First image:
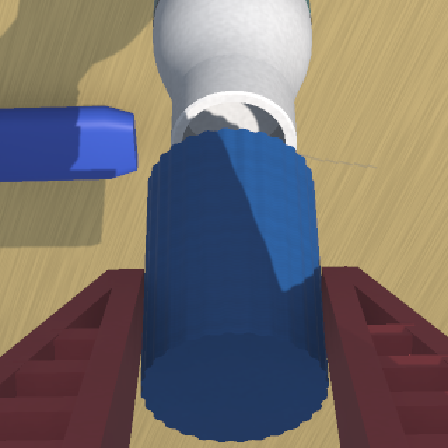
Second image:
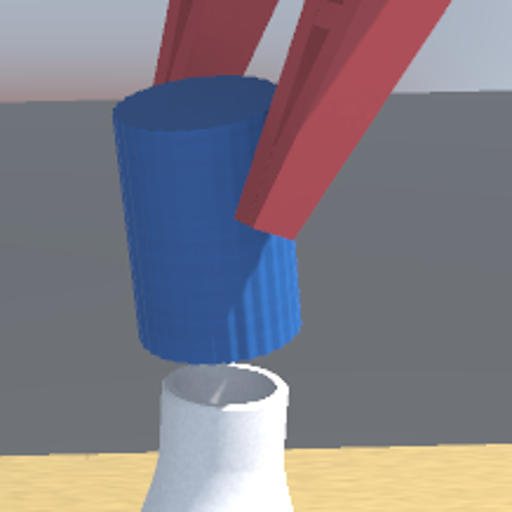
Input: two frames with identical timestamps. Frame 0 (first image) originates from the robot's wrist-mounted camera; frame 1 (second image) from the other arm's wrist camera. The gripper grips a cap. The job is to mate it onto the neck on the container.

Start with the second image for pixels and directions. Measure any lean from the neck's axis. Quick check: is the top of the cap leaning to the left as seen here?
Yes.

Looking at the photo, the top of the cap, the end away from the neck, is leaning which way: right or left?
left

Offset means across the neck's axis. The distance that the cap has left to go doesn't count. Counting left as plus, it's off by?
1.1 mm

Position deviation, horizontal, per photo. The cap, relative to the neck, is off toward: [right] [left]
Left

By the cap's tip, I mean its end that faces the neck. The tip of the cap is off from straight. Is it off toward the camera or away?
away
